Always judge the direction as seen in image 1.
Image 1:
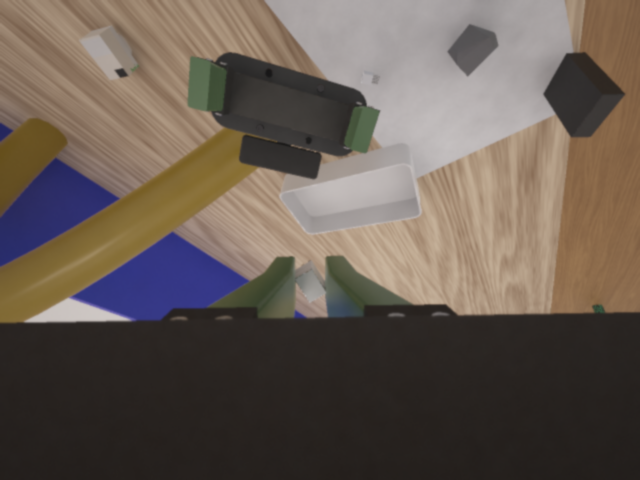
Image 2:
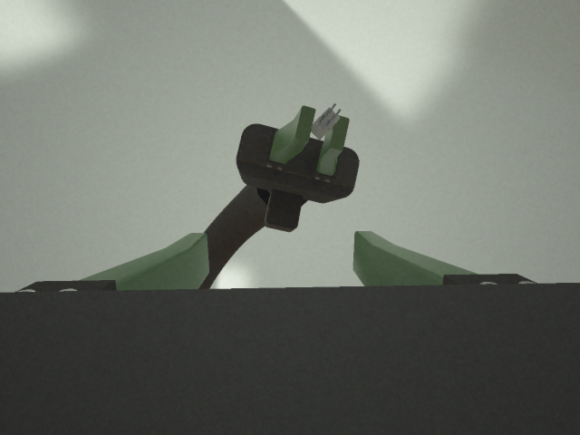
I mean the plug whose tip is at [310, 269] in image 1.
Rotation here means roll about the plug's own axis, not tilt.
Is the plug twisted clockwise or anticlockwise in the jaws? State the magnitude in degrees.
Anticlockwise, 31°

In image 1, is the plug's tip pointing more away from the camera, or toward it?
Away

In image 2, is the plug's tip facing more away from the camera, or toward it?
Toward
